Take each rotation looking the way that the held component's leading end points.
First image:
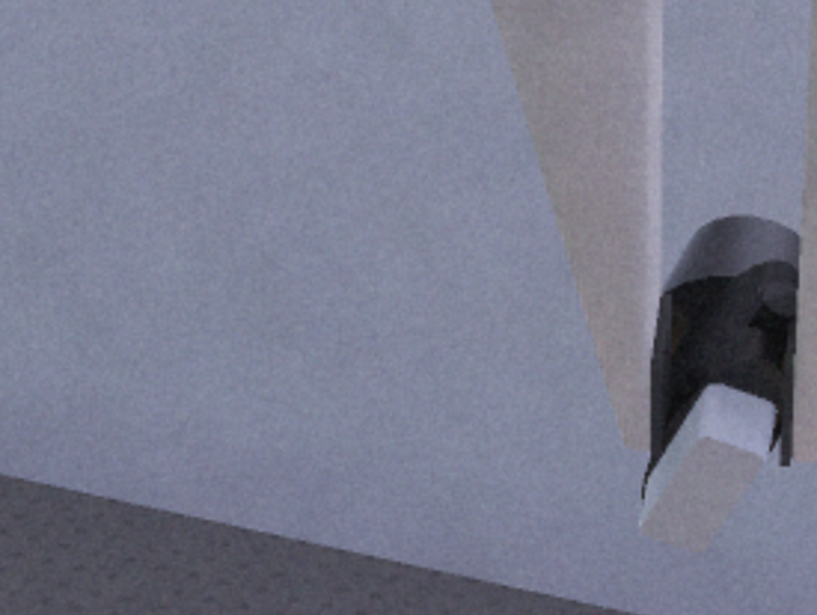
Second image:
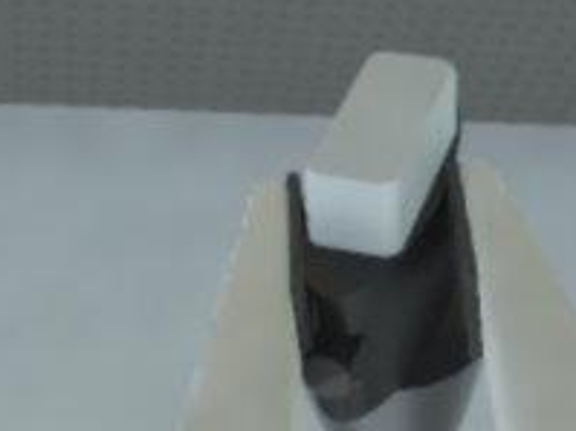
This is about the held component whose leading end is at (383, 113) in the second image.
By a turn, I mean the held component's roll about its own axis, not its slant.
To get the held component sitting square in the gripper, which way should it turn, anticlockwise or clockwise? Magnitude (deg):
Clockwise, 20.9 degrees

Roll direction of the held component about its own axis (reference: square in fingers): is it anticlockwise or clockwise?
Anticlockwise
